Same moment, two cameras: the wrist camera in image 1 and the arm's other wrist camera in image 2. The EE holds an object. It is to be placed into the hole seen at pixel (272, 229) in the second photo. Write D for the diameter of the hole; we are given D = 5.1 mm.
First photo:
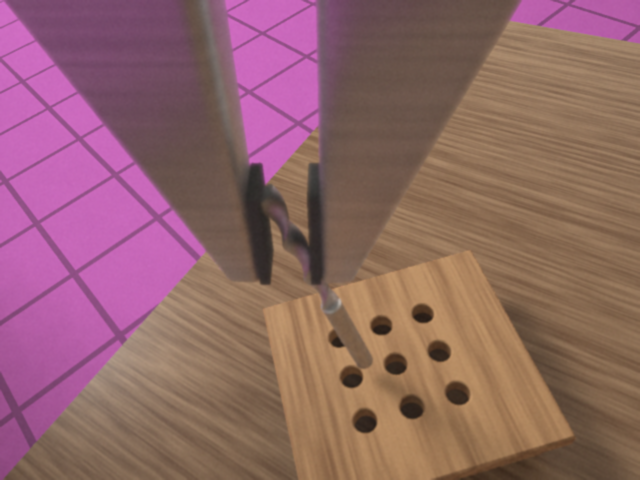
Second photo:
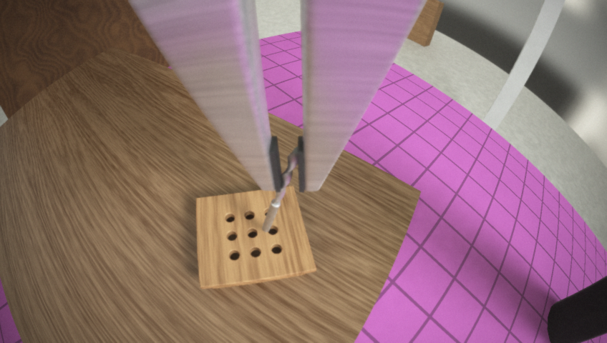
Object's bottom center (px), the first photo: (364, 361)
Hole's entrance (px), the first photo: (351, 376)
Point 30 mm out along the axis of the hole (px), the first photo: (336, 303)
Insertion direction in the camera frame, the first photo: [0.13, 0.62, 0.77]
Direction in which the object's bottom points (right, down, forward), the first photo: [0.32, 0.59, 0.74]
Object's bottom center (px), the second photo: (265, 228)
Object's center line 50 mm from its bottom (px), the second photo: (292, 159)
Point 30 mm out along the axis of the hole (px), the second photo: (272, 195)
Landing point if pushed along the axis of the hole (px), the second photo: (265, 232)
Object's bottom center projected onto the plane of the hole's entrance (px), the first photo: (366, 369)

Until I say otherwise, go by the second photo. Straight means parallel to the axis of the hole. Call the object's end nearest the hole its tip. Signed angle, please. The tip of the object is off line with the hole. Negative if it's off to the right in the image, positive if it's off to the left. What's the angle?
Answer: 11°

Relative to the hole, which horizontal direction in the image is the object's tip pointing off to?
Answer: Left

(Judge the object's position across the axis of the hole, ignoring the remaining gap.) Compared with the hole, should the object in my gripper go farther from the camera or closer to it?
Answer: It should go farther from the camera.
